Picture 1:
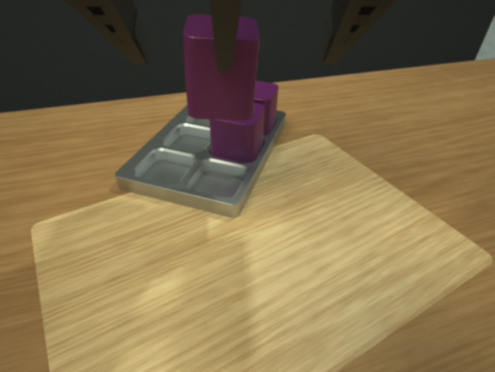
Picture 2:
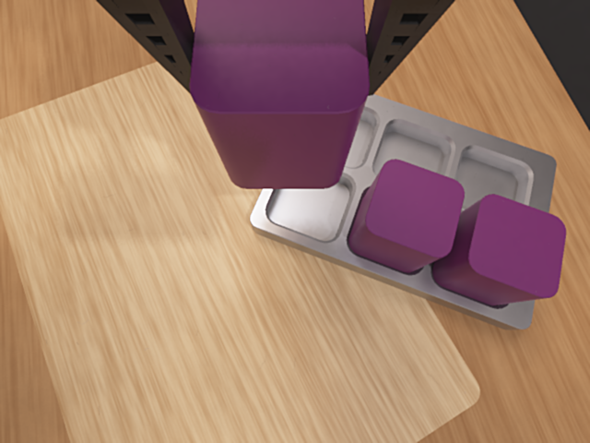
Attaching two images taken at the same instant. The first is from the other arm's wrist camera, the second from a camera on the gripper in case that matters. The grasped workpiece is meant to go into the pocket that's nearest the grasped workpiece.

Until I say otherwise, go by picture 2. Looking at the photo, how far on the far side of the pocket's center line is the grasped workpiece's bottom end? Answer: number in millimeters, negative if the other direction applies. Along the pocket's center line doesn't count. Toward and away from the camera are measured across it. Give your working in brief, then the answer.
Picture 2: lower end at (285, 137), pocket at (311, 198)
Picture 1: lower end at (220, 103), pocket at (217, 176)
Let g be the gap along the axis, d the offset away from picture 2's camera, and s the offset to the right in picture 2
s ≈ -17.6 mm
In picture 2 it looks 22.7 mm out along the axis: 0.38 g + 0.92 d + 0.09 s = 22.7
In picture 1 it looks 55.2 mm out along the axis: 0.79 g + 0.11 d + 0.6 s = 55.2
Solving: g = 84.4 mm, d = -8.5 mm
So: -8.5

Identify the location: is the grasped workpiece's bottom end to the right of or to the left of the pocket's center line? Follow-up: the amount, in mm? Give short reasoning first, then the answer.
Lower end at (285, 137), pocket at (311, 198)
Gap along the axis ≈ 84.6 mm
Pushed straight in, it lands at (283, 206)
Its miss has a component of 26.7 px to the left
Scale that way ≈ 1.52 px/mm
Offset = 26.7 / 1.52 = 17.6 mm
So: left, 17.6 mm

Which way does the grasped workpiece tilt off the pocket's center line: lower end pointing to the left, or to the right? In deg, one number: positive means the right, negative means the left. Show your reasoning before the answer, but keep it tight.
Lower end at (285, 137)
50 mm back along its center line: (280, 51)
If it were straight, that would be at (288, 45)
The difference has a component of 6.4 px to the left
At about 3.45 px/mm, that's 6.4 / 3.45 = 1.9 mm
Its top leans asin(1.9 / 50) = 2° that way, so its lower end points to the right
So: 2

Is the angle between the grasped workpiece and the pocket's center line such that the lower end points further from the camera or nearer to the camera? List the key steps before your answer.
If it were straight, the grasped workpiece would be seen about 31° from end-on
It's seen about 29° from end-on
Its top leans 31 - 29 = 2° nearer to the camera, so its lower end points further from the camera
So: further

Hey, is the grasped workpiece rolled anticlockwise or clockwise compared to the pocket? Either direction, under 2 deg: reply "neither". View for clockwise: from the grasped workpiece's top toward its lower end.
anticlockwise

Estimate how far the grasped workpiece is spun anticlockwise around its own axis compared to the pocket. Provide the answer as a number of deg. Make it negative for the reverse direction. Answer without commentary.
21
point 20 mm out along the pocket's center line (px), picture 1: (216, 159)
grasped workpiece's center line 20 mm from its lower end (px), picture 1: (221, 78)
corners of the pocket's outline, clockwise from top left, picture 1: (204, 158), (249, 167), (232, 198), (183, 186)
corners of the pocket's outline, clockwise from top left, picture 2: (290, 155), (356, 179), (333, 244), (263, 217)
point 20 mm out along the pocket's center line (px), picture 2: (314, 186)
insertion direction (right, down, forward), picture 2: [-0.04, 0.31, 0.95]
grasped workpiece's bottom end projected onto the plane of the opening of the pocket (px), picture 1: (223, 189)
